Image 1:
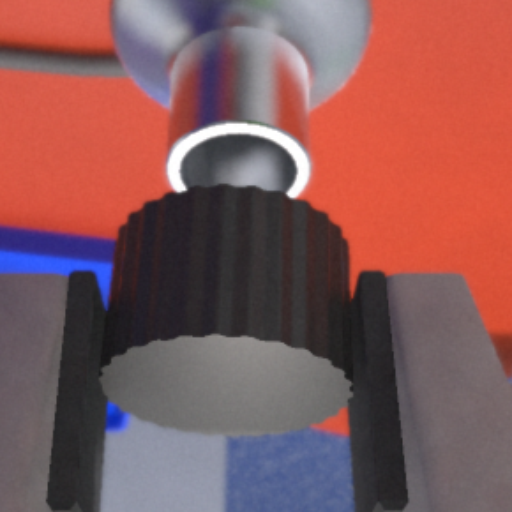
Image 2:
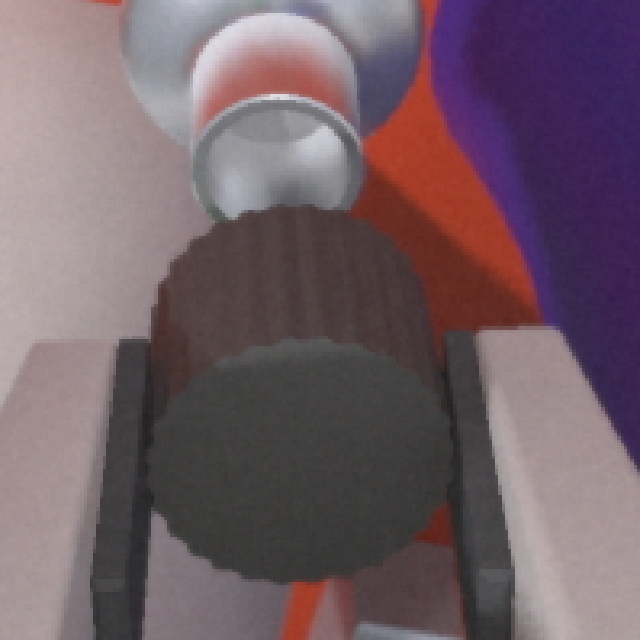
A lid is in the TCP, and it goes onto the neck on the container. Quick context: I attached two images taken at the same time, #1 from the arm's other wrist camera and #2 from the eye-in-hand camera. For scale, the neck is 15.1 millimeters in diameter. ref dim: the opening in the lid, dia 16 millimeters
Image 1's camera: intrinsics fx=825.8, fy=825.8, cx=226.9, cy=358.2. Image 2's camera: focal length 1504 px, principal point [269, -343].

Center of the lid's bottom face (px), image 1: [232, 256]
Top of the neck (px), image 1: [238, 173]
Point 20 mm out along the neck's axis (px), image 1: [236, 345]
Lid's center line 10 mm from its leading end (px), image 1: [227, 353]
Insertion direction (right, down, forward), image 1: [0.02, -0.90, 0.44]
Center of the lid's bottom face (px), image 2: [289, 320]
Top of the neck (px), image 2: [277, 172]
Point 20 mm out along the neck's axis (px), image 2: [284, 351]
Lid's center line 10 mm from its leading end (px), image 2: [298, 422]
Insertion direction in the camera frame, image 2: [-0.02, -0.32, 0.95]
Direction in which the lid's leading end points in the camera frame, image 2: [-0.05, -0.31, 0.95]
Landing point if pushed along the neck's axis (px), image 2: [284, 210]
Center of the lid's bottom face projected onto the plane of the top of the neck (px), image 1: [233, 147]
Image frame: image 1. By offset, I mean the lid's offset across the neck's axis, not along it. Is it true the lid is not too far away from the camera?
Yes
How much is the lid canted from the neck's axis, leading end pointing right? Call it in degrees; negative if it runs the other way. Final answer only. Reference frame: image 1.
+2
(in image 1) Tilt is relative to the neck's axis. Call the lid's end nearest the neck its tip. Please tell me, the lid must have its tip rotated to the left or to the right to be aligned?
To the left.
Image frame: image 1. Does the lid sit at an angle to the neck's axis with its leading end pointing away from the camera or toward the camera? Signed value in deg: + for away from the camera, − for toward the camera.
-1
